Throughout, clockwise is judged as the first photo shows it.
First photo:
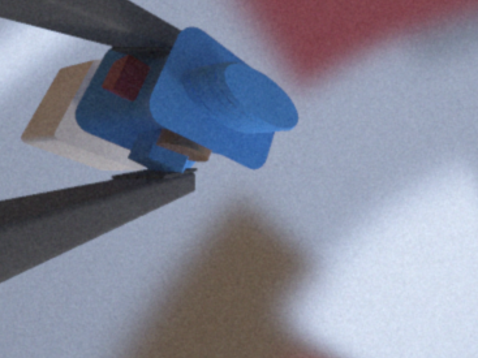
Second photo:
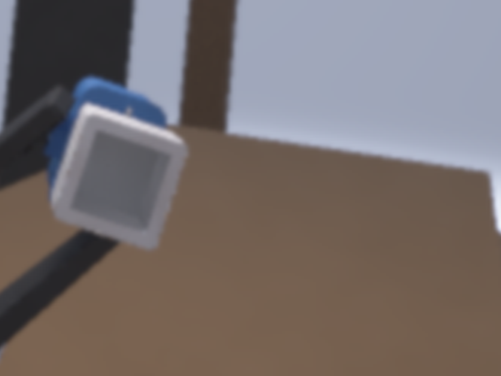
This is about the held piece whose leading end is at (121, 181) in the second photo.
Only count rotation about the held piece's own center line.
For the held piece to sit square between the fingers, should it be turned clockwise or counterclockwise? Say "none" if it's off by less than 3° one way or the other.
counterclockwise
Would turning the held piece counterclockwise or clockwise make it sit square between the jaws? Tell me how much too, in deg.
counterclockwise, 25.9°
